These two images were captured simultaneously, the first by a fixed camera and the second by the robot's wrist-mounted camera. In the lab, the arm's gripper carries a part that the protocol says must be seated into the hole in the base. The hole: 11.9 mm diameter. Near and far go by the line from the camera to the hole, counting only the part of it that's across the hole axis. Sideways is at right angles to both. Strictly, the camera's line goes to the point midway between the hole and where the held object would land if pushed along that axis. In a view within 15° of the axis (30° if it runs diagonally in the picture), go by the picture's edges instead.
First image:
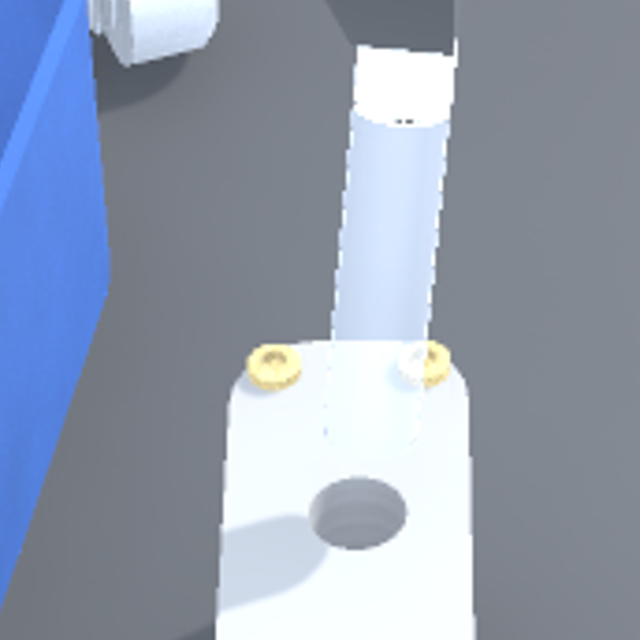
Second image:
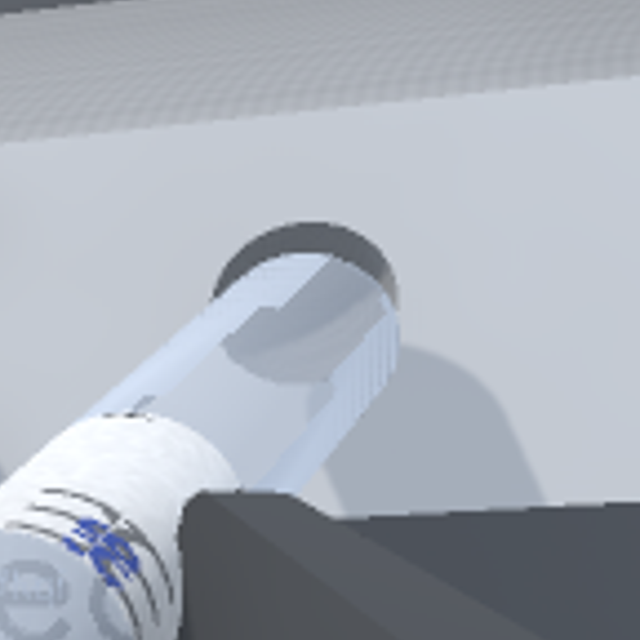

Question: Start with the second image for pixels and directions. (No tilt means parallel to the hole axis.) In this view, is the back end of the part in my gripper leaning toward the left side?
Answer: Yes
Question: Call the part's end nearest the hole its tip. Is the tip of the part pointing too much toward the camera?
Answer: No
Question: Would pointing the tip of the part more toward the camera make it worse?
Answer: No
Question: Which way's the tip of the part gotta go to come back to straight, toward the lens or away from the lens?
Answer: Toward
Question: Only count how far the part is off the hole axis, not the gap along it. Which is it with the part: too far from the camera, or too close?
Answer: Too close to the camera, 1.9 mm.
